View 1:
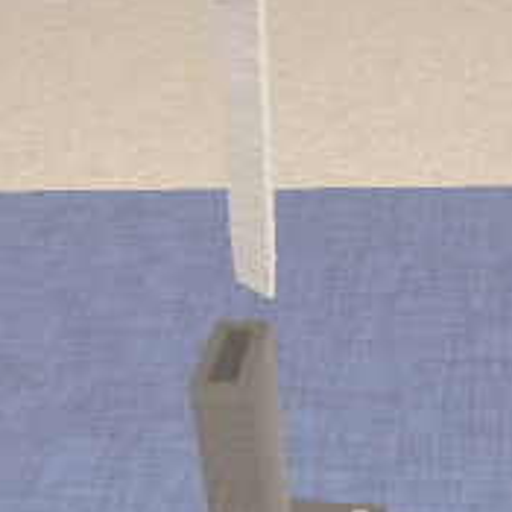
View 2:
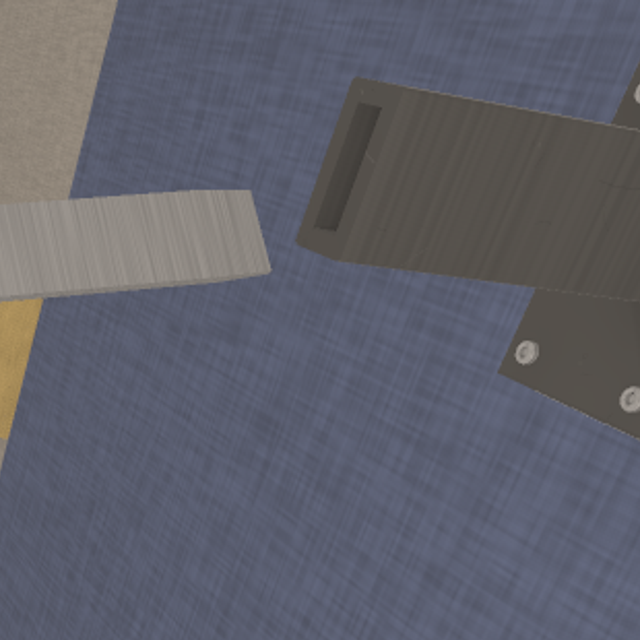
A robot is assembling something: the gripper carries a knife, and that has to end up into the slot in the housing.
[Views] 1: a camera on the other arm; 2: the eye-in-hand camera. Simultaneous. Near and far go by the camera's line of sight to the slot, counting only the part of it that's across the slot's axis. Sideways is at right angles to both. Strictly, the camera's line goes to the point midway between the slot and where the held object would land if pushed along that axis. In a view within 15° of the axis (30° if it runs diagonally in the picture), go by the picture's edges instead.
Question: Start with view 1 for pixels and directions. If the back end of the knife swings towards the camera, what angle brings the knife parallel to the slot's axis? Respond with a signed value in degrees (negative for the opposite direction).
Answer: 10

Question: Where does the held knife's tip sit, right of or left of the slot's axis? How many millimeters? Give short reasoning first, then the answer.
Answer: Tip at (254, 288), slot at (231, 354)
Gap along the axis ≈ 8.1 mm
Pushed straight in, it lands at (258, 324)
Its miss has a component of 30.5 px right
Scale that way ≈ 5.34 px/mm
Offset = 30.5 / 5.34 = 5.7 mm
Final answer: 5.7 mm right

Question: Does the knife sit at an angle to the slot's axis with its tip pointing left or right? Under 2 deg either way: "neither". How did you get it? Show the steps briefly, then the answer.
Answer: Tip at (254, 288)
50 mm back along its center line: (241, 12)
If it were straight, that would be at (226, 25)
The difference has a component of 17.4 px right
At about 6.07 px/mm, that's 17.4 / 6.07 = 2.9 mm
Its back end leans asin(2.9 / 50) = 3° that way, so its tip points left
Final answer: left

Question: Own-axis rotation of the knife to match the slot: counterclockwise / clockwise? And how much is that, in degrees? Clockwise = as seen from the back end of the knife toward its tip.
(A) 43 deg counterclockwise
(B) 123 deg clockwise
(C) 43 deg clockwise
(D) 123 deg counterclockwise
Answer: C

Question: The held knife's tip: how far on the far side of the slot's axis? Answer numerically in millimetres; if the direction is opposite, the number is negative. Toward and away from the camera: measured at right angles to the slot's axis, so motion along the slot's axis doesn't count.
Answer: 8.9

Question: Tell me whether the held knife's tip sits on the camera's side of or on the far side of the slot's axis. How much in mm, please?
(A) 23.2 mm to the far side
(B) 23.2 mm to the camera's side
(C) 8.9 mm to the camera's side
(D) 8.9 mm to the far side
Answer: D
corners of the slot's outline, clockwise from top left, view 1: (227, 328), (254, 329), (235, 382), (207, 381)
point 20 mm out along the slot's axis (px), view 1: (219, 260)
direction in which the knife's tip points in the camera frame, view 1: [0.07, 0.92, 0.39]
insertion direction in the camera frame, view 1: [0.13, 0.83, 0.54]
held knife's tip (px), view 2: (259, 231)
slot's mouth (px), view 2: (346, 169)
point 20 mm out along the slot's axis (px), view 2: (222, 150)
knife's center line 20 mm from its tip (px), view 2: (130, 242)
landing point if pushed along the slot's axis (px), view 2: (306, 238)

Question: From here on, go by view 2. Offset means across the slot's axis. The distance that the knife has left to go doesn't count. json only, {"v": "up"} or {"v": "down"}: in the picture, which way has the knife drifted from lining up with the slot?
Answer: {"v": "down"}

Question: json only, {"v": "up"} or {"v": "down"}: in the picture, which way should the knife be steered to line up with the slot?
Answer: {"v": "up"}
